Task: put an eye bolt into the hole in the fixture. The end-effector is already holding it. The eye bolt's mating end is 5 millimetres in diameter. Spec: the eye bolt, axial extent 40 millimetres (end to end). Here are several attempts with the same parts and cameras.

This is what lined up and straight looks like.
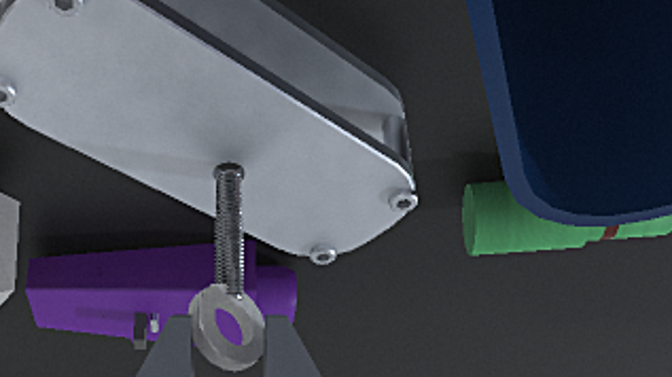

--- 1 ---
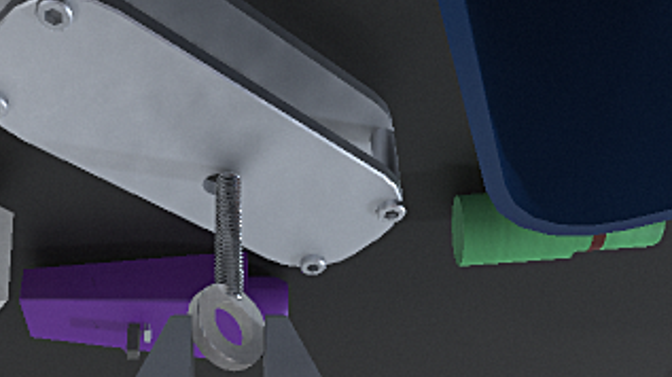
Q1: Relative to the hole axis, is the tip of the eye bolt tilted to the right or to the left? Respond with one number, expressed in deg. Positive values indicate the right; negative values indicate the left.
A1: 0

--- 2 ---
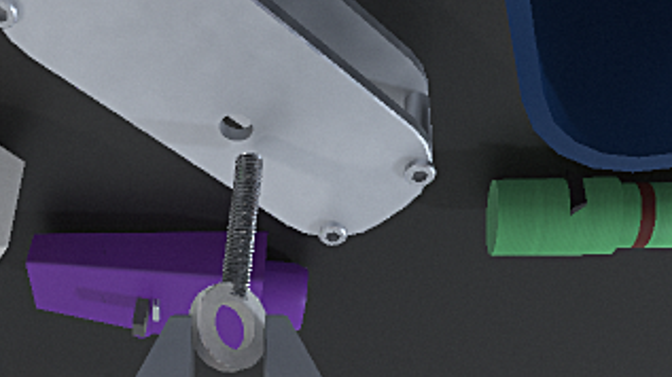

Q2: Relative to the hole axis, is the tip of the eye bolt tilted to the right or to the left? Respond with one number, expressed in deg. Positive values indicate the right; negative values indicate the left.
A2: 0

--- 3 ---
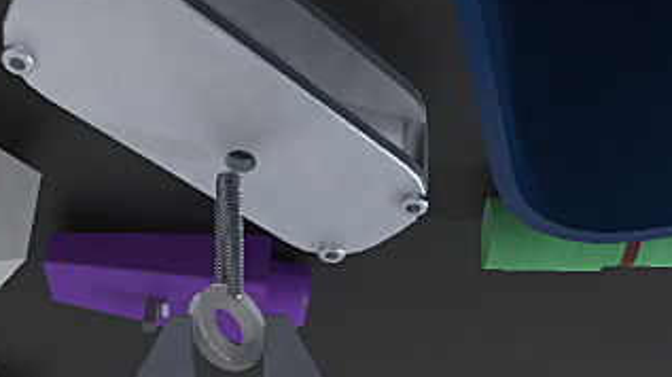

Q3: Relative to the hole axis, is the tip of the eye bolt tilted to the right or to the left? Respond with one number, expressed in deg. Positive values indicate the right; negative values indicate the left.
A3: -7

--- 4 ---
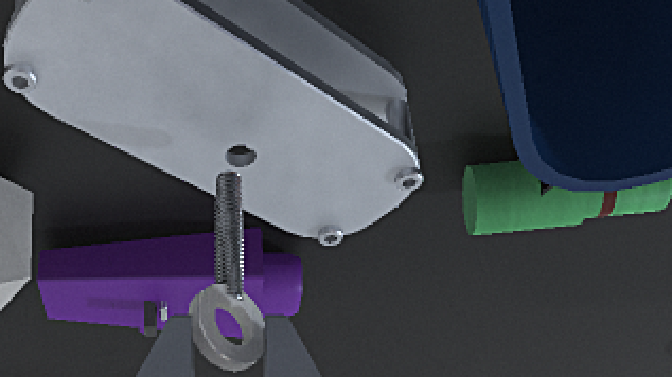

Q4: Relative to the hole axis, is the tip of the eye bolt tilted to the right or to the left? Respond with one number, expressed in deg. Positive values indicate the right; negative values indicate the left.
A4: 2

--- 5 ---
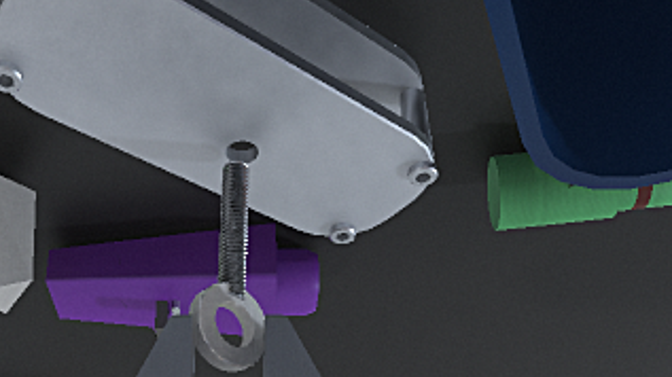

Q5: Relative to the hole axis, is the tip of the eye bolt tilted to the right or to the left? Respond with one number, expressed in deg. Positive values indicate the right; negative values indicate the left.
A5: 2

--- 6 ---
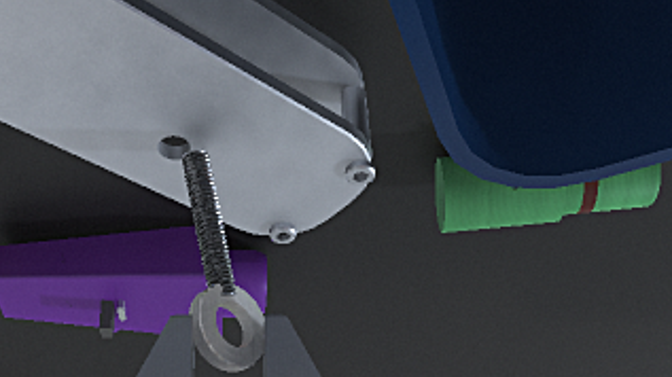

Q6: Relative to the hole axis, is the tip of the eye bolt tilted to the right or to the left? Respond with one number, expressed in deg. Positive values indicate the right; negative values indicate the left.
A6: -12

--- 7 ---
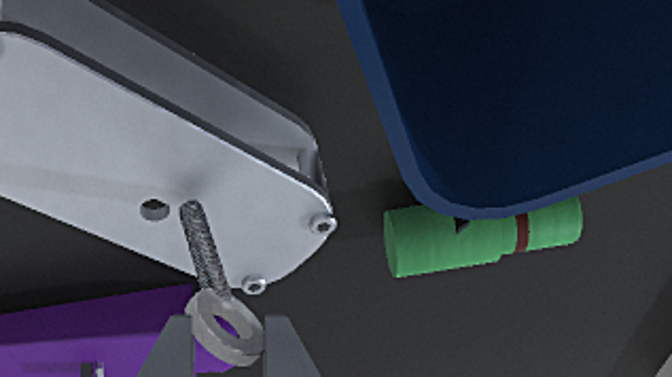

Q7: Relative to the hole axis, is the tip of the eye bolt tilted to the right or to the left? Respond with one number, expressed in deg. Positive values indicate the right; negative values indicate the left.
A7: -7
